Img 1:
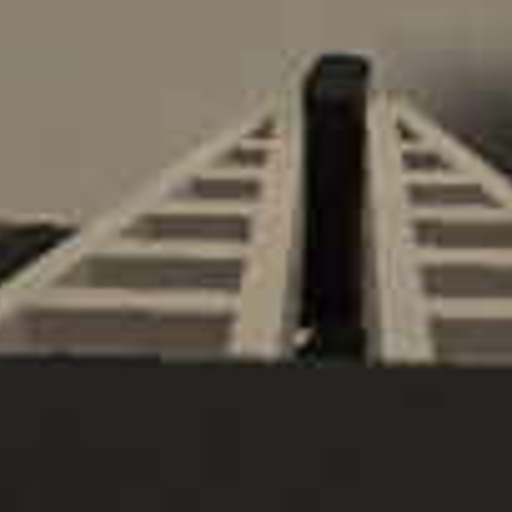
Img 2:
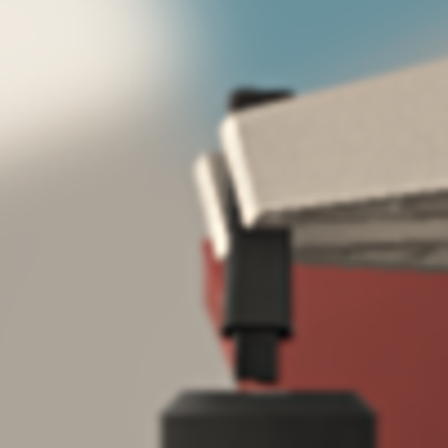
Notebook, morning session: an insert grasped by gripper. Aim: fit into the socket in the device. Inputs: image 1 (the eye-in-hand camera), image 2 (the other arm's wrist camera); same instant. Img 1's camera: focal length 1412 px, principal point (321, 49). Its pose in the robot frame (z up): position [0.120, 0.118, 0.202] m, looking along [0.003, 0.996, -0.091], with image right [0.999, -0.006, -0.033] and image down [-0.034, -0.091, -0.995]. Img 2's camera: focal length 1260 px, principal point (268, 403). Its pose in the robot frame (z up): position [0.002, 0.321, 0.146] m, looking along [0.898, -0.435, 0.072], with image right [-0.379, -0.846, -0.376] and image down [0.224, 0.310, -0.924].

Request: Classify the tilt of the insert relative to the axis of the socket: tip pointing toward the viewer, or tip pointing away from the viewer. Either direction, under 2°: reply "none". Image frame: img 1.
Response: away

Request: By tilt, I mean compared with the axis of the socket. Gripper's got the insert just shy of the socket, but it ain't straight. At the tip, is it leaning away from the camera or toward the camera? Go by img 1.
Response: Away
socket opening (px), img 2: (285, 390)

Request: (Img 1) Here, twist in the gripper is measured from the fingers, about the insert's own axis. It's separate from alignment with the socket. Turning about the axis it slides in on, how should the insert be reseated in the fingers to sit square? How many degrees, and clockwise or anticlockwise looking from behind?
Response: 17 degrees anticlockwise

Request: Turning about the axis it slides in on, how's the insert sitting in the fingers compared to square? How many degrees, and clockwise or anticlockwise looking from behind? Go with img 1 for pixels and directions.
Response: 17 degrees clockwise
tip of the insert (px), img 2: (256, 382)
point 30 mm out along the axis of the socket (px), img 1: (265, 116)
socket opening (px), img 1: (347, 364)
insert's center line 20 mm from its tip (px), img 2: (260, 209)
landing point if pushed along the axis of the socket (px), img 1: (332, 344)
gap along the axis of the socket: 0.9 mm
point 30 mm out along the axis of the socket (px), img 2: (285, 110)
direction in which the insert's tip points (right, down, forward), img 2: [-0.02, 0.96, -0.29]
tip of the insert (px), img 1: (330, 338)

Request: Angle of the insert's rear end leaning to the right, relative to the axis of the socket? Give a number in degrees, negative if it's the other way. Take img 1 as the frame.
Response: 15
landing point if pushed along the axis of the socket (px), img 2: (256, 390)

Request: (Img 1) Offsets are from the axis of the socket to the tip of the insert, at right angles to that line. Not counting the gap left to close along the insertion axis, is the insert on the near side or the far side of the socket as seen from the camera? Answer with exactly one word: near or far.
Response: far
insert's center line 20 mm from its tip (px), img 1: (334, 188)
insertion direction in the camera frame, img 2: [0.00, 1.00, 0.02]

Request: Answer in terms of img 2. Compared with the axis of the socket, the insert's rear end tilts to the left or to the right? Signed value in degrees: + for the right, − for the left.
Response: 1

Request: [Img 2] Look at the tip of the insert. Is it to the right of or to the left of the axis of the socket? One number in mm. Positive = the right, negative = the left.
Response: -3.1
